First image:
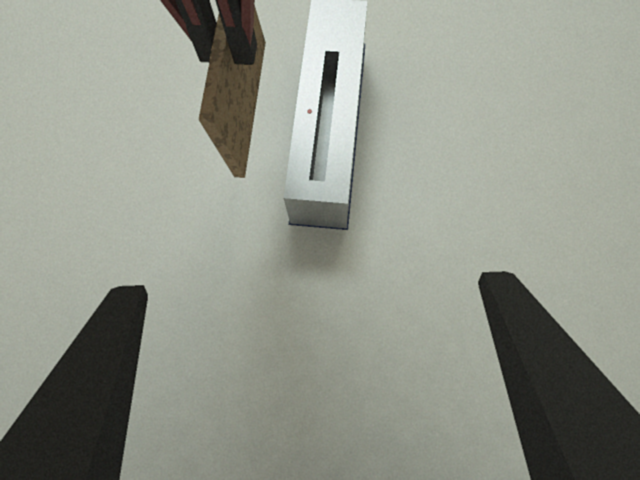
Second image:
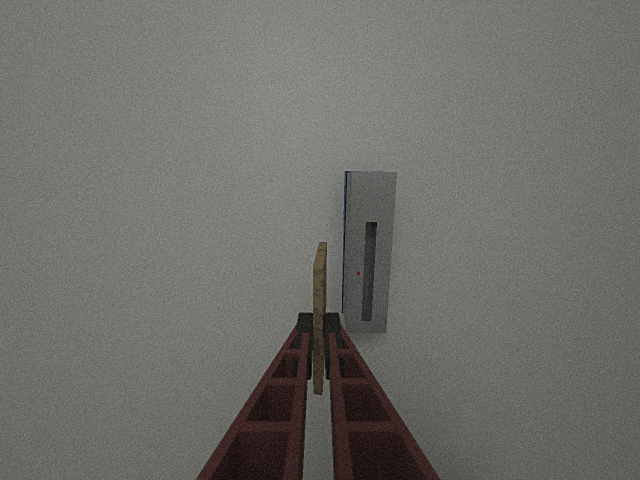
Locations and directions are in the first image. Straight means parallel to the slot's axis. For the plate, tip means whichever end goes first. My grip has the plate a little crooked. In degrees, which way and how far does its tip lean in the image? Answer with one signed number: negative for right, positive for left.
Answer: -4°
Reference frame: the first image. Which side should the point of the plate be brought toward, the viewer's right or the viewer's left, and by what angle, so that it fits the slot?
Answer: The viewer's left, 4°
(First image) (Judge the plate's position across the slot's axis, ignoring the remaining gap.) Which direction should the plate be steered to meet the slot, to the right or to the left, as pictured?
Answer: It should be steered to the right.
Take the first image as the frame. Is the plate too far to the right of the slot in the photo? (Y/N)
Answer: N
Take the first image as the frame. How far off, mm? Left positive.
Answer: 25.7 mm
